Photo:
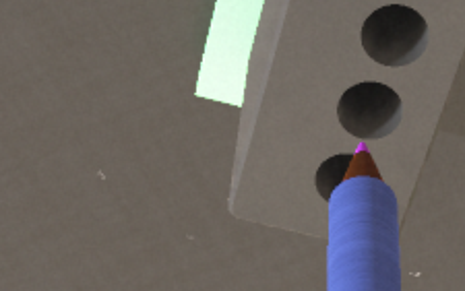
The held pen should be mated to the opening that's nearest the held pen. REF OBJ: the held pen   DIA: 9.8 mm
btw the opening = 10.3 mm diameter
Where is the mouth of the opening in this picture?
(370, 111)
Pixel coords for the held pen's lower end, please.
(362, 144)
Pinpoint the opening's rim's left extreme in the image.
(337, 110)
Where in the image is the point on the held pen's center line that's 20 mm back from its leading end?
(363, 217)
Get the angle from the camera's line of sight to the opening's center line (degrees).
29
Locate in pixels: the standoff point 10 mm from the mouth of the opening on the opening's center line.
(370, 144)
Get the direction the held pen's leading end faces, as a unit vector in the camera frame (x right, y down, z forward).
[-0.01, -0.61, 0.79]
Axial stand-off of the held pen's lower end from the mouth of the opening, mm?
7.8 mm
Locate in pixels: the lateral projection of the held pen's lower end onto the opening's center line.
(370, 136)
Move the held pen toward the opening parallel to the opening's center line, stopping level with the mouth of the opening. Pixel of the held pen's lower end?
(362, 118)
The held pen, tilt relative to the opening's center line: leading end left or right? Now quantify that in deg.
1 deg left
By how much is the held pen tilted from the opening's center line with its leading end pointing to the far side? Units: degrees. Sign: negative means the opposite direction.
0
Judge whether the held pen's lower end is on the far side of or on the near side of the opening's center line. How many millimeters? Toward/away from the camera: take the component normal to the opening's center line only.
1.4 mm to the far side
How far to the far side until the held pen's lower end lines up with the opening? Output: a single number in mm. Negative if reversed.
-1.4
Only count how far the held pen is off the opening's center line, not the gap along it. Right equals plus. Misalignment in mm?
-1.2 mm
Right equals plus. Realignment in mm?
1.2 mm
